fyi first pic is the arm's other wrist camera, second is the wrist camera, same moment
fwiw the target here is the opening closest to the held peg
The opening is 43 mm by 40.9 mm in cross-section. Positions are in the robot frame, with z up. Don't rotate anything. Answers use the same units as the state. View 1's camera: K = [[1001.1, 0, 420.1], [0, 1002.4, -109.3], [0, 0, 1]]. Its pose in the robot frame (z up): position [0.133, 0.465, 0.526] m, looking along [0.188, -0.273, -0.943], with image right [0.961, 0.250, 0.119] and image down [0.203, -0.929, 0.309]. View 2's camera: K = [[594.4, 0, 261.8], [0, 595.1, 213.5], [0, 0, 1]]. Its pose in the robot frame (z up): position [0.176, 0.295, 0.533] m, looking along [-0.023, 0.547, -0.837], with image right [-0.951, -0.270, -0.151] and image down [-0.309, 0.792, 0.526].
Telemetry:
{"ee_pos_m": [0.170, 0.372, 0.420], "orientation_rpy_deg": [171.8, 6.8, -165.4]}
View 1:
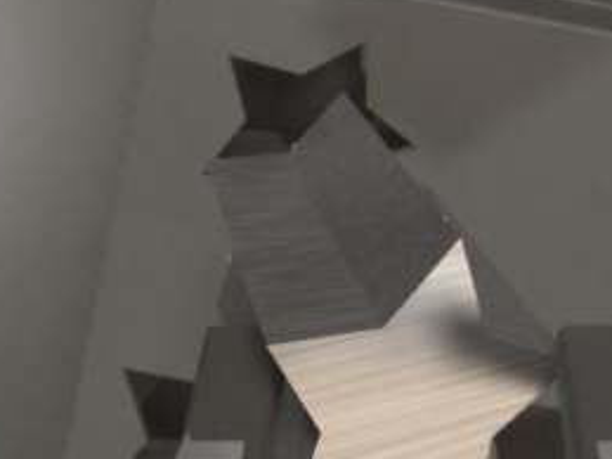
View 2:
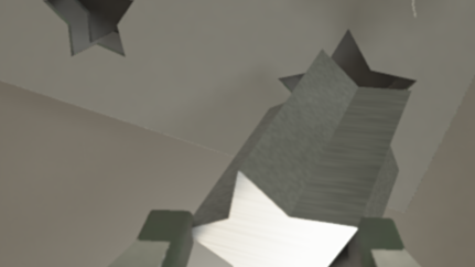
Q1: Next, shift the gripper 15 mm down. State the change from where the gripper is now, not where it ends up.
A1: [0.000, 0.000, -0.015]

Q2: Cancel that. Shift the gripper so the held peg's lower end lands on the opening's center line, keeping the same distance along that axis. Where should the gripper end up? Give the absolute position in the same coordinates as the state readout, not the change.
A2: [0.169, 0.374, 0.420]
